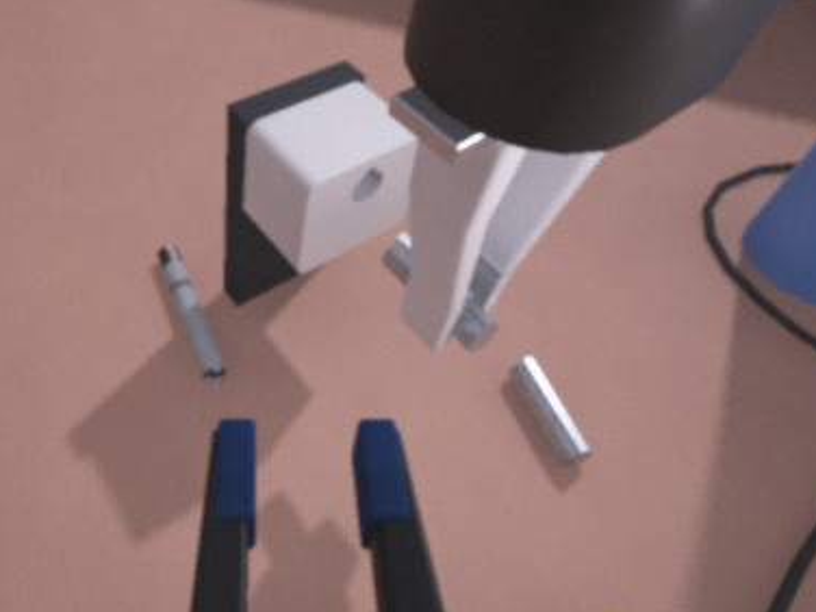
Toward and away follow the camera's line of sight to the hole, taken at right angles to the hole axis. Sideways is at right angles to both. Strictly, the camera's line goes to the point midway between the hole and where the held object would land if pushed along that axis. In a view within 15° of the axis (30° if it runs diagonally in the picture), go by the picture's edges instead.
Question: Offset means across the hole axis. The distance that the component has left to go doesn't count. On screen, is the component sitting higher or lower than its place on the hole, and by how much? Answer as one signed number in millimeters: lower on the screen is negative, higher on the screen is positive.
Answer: -10.2 mm
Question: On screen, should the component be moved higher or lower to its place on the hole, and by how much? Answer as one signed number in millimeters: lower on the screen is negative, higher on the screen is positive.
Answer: +10.2 mm
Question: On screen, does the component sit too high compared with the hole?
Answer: No
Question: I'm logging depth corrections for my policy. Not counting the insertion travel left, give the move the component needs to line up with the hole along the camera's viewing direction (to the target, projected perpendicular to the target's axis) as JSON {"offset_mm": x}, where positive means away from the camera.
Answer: {"offset_mm": -10.6}
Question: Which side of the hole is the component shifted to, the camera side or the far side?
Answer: The far side, 10.6 mm.
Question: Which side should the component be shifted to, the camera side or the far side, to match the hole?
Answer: The camera side, 10.6 mm.
